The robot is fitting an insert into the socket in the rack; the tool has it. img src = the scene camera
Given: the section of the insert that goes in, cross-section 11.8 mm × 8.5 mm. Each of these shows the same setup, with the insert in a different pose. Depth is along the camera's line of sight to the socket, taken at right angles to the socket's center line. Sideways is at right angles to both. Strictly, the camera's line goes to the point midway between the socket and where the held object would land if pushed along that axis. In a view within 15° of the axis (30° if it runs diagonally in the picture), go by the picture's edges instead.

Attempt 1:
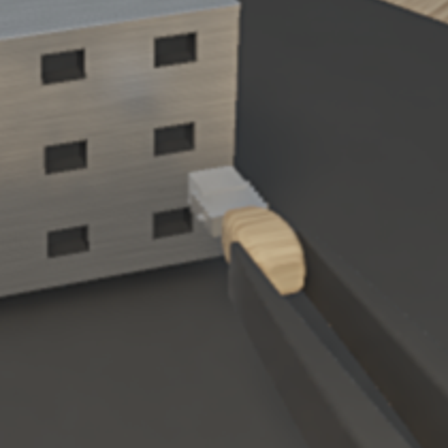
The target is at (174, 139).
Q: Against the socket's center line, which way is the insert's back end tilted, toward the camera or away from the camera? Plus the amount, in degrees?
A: 0°
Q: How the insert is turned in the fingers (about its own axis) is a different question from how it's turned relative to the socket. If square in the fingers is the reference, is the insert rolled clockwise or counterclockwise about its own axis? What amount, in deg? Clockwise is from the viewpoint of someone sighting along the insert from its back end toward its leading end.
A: 0°
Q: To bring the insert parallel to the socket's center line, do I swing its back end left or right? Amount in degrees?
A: 0°
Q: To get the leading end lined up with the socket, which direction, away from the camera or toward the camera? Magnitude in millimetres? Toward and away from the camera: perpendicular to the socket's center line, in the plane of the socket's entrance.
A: 0.0 mm
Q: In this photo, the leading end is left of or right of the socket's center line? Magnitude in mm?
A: 0.0 mm
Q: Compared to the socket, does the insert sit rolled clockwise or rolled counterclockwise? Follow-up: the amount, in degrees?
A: 0°

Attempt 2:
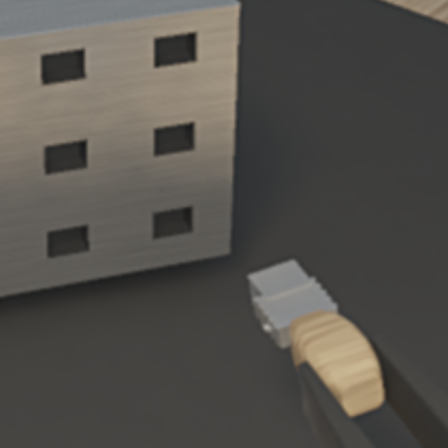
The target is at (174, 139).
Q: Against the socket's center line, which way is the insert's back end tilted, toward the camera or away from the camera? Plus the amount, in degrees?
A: 0°
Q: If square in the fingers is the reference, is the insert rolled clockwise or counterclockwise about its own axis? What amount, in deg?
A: 0°
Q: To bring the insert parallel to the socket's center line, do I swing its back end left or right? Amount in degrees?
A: 0°
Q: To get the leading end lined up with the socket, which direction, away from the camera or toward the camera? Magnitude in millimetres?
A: toward, 4.3 mm
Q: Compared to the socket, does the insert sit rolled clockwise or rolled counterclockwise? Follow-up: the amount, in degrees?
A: counterclockwise, 10°

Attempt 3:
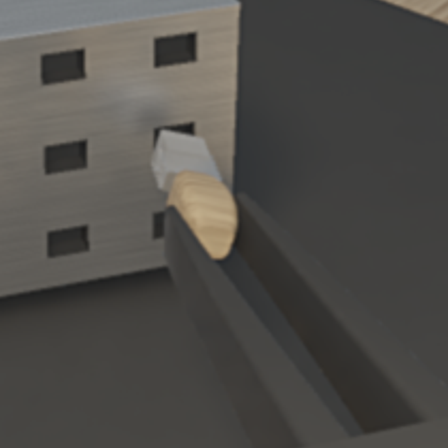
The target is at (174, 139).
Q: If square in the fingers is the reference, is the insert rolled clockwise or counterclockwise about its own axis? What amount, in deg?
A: clockwise, 16°
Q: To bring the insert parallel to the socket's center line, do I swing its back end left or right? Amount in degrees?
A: right, 9°
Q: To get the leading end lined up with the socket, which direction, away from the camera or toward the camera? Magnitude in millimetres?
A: away, 3.7 mm
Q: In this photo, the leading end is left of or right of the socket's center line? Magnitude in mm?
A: left, 0.7 mm
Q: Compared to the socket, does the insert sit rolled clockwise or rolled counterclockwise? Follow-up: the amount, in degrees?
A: clockwise, 17°

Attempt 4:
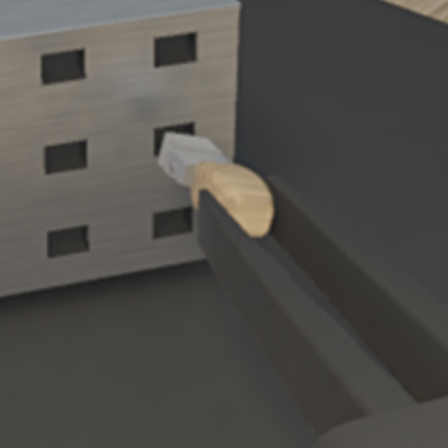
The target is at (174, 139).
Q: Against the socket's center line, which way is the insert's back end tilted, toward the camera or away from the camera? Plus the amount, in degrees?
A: toward, 6°
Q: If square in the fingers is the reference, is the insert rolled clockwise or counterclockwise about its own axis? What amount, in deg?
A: clockwise, 17°
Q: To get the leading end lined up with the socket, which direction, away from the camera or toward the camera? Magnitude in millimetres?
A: away, 4.9 mm
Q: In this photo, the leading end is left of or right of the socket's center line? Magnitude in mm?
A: left, 0.2 mm
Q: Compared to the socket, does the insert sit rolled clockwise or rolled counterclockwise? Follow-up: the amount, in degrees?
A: clockwise, 17°

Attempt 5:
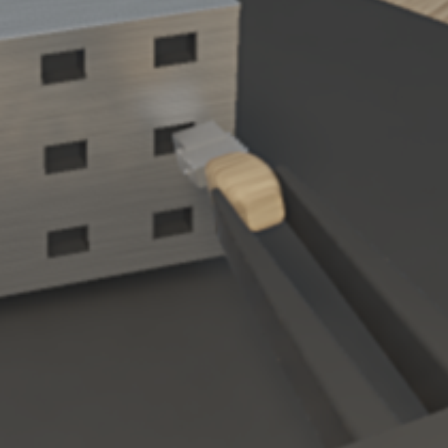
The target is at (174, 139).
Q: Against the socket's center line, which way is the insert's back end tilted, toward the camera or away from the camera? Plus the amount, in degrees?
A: toward, 4°
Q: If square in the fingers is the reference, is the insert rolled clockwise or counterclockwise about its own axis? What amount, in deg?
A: clockwise, 1°
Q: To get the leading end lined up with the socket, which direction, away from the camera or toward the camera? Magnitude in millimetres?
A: toward, 3.3 mm
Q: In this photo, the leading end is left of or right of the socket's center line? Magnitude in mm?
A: right, 4.1 mm
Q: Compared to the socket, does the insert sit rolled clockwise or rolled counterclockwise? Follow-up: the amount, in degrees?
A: counterclockwise, 10°

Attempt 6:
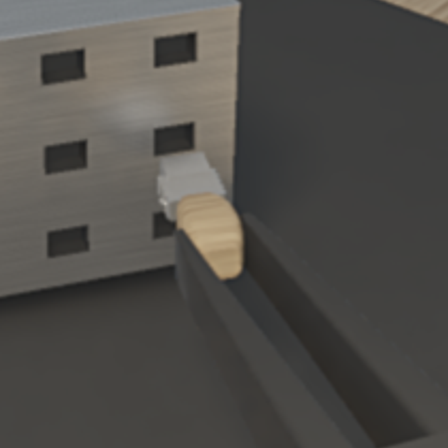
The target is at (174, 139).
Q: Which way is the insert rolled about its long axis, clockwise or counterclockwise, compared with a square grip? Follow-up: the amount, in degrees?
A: 0°
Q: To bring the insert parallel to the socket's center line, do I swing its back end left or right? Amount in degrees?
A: right, 8°
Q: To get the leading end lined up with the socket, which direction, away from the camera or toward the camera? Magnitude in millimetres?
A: toward, 2.1 mm
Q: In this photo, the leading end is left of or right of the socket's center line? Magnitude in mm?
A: left, 3.3 mm
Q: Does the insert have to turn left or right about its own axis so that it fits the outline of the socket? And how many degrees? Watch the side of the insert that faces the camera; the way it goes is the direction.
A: right, 3°

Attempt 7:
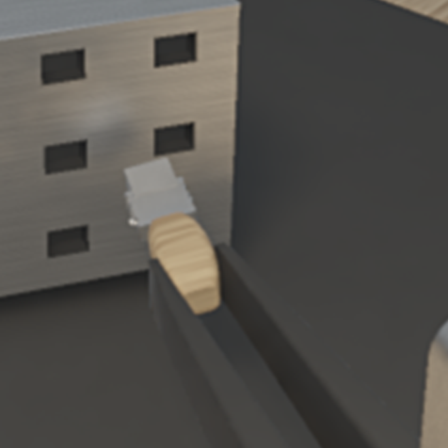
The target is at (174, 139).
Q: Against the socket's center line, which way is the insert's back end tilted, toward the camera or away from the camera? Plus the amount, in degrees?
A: away, 8°
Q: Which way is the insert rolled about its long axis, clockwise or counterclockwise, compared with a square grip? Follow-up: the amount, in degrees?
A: counterclockwise, 8°
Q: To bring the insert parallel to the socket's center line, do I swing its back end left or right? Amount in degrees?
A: right, 9°
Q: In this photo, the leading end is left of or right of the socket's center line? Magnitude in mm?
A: left, 11.5 mm
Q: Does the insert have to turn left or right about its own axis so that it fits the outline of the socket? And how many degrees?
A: right, 11°

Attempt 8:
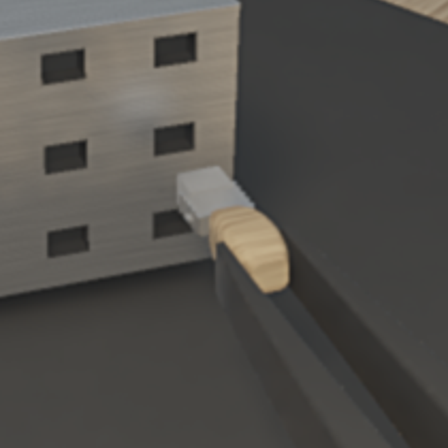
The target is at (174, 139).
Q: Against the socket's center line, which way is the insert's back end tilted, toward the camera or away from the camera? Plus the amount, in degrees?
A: 0°
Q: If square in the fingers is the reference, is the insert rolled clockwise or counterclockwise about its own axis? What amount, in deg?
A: clockwise, 1°
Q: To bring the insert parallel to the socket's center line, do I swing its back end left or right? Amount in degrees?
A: 0°
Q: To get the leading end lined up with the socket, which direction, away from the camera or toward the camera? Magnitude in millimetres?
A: toward, 3.7 mm
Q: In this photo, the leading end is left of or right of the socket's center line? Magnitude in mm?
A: left, 2.5 mm
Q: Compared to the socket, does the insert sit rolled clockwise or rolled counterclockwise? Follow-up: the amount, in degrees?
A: counterclockwise, 1°
